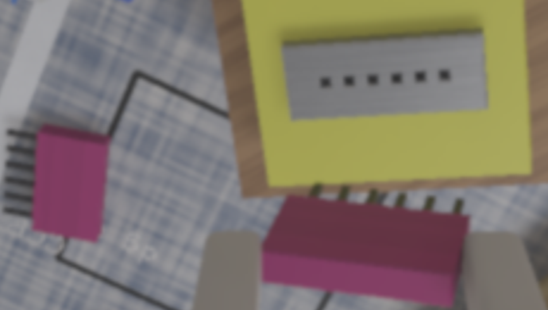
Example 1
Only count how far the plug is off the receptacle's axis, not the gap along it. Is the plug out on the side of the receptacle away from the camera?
No

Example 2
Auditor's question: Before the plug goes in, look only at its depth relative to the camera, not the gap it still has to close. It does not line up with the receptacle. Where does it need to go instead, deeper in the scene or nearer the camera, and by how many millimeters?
Deeper in the scene, 3 mm

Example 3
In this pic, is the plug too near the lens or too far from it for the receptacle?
Too near

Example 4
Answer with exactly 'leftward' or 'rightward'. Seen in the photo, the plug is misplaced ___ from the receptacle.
rightward

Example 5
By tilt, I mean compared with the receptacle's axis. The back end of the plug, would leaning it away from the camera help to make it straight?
No

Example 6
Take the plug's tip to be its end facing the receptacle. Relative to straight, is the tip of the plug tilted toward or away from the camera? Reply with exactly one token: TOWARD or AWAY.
TOWARD

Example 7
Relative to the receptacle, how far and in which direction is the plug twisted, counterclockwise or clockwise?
It's twisted 7.1° clockwise.

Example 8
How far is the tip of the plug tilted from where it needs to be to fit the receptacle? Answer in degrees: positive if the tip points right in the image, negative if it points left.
+6.0°

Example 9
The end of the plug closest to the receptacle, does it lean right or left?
It leans right.
